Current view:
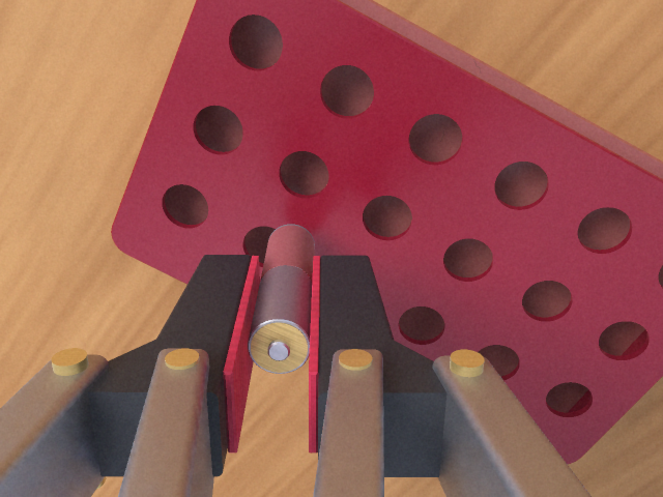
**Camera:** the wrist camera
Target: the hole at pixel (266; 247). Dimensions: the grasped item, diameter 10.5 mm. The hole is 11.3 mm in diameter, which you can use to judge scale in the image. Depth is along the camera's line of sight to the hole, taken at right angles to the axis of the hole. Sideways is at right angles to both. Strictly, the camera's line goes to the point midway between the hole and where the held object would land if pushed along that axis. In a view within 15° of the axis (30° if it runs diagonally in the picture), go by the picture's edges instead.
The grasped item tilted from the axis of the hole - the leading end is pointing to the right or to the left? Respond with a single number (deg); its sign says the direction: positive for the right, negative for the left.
-6
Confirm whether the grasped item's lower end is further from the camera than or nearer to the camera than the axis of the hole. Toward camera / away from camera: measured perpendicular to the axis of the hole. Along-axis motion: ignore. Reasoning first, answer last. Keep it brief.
Leading end at (291, 245), hole at (266, 247)
Gap along the axis ≈ 7.3 mm
Pushed straight in, it lands at (297, 230)
Its miss has a component of 27.8 px nearer to the camera
Scale that way ≈ 3.68 px/mm
Offset = 27.8 / 3.68 = 7.6 mm
Answer: Nearer
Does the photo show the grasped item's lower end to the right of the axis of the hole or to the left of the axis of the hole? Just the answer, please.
Right
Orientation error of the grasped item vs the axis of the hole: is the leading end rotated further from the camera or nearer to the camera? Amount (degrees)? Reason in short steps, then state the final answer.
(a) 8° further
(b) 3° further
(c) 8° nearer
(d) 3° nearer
Leading end at (291, 245)
30 mm back along its center line: (283, 308)
If it were straight, that would be at (261, 319)
The difference has a component of 17.9 px nearer to the camera
At about 4.43 px/mm, that's 17.9 / 4.43 = 4.0 mm
Its tail end leans asin(4.0 / 30) = 8° that way, so its leading end points further from the camera
Answer: a
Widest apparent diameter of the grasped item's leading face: 45 px
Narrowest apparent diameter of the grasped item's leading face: 41 px
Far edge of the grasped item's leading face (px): (283, 264)
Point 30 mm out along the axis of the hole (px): (233, 316)
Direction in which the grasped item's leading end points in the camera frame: [-0.01, -0.39, 0.92]
